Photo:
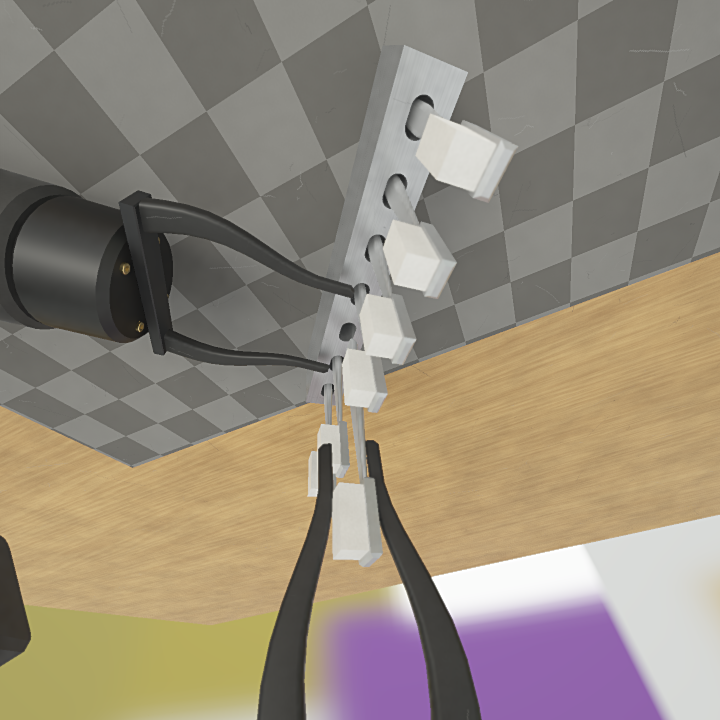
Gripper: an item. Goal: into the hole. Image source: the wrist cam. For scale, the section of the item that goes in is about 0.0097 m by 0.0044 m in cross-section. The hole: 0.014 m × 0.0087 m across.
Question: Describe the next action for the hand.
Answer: Twist the item 3 deg anticlockwise, as seen from its tail end. Then guide it straight in.
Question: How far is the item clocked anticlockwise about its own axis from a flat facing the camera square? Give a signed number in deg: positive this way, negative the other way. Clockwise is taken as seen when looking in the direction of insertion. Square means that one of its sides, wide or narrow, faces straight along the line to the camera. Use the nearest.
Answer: -22
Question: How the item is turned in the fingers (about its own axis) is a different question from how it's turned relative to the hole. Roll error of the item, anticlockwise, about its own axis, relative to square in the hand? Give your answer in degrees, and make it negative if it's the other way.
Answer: -19
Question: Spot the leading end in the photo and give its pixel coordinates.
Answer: (351, 342)
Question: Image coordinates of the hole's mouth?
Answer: (347, 332)
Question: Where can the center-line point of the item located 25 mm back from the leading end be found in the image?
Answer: (354, 374)
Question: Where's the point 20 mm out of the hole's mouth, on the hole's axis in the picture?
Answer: (349, 356)
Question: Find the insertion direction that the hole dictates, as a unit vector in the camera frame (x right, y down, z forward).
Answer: [-0.09, -0.69, 0.72]
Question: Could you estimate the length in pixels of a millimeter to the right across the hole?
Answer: 1.8
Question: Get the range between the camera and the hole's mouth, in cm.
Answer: 18.6 cm
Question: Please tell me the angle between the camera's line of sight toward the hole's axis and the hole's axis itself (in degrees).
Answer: 39
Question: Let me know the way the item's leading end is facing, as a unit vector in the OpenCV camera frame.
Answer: [-0.08, -0.68, 0.73]
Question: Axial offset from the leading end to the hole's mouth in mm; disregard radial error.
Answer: 8.4 mm
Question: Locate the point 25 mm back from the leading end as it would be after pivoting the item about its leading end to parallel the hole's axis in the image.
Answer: (354, 375)
